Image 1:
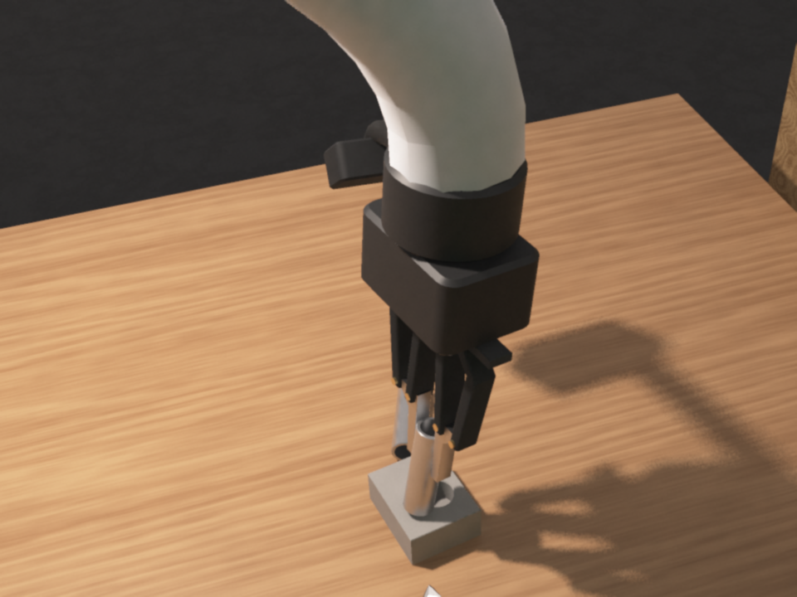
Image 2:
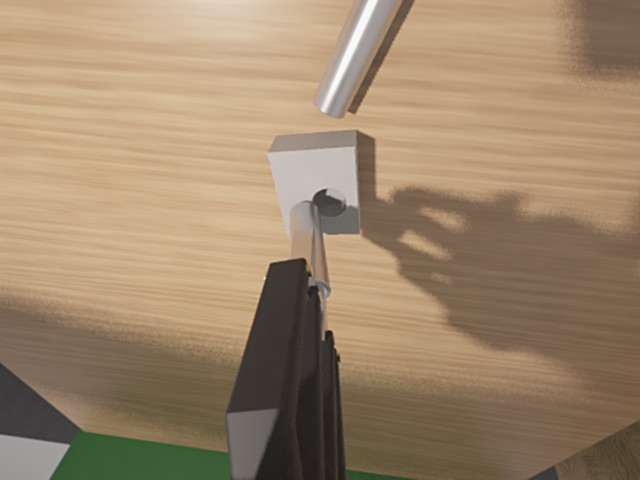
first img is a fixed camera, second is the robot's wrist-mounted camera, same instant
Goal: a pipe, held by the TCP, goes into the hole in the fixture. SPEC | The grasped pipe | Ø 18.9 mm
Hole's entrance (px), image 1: (437, 493)
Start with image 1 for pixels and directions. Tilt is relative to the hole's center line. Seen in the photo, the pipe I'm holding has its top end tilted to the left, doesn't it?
No
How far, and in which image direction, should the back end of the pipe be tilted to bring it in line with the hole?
9.6° to the left
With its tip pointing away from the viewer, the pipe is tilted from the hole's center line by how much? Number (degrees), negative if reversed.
-5.0
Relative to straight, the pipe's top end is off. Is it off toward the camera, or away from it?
away
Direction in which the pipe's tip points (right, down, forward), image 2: [-0.08, -0.63, 0.77]
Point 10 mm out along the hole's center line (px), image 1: (436, 482)
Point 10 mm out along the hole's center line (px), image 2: (327, 214)
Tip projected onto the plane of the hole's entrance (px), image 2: (305, 211)
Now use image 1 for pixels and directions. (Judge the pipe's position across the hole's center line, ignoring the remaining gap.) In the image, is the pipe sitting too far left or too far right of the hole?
Left
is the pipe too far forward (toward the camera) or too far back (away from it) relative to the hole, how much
too far forward, 11.2 mm
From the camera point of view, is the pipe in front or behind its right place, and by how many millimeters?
In front, 11.2 mm
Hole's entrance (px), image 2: (329, 204)
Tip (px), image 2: (304, 215)
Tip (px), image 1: (418, 504)
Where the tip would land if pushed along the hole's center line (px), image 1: (418, 508)
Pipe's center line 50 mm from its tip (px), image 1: (429, 443)
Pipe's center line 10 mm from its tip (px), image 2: (305, 225)
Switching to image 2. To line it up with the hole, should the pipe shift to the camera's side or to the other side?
the camera's side
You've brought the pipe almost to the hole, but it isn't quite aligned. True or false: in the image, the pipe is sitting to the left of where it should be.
True
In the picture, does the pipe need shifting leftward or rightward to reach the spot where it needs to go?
It needs shifting rightward.
